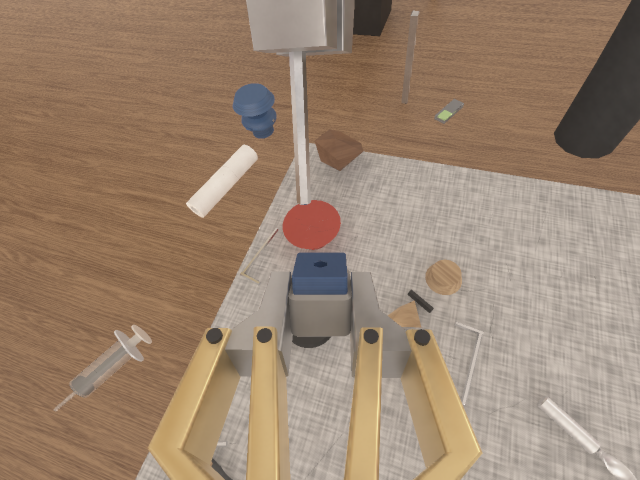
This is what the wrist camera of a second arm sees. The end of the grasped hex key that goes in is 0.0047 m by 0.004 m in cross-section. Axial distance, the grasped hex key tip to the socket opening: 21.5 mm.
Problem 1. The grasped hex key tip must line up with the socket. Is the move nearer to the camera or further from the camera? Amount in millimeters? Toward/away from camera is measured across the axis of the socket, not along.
2.3 mm nearer

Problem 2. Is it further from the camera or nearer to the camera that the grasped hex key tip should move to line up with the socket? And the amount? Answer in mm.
2.3 mm nearer

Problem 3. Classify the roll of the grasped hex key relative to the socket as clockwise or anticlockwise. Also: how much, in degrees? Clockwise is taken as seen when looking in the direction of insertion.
Can't tell exactly from this view: somewhere between 47° clockwise and 13° clockwise. I'd look again from closer, or from another side.

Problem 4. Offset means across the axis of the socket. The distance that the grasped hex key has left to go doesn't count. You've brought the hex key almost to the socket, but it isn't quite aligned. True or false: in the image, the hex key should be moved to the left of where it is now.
False

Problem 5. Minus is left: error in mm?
-5.0 mm

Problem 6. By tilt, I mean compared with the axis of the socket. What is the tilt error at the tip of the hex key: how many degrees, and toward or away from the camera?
2° toward the camera

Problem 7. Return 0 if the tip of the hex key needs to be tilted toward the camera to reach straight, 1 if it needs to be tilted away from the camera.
1
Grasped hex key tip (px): (304, 203)
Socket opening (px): (320, 263)
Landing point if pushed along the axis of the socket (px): (306, 261)
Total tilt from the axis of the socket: 2°
